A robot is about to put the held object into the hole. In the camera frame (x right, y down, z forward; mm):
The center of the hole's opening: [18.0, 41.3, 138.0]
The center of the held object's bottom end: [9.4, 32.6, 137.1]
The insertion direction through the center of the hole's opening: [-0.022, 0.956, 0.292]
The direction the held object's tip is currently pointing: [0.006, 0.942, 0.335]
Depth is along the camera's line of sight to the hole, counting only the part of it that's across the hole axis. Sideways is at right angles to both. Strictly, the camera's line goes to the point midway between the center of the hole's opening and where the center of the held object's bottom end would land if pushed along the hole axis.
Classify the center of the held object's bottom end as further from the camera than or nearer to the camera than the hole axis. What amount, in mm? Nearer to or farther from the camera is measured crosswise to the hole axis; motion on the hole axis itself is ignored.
0.6 mm further
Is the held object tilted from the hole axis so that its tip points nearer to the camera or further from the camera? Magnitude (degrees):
2.7° further
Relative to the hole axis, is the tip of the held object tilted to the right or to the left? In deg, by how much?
1.3° right
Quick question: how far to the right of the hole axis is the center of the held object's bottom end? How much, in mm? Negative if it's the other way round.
-9.0
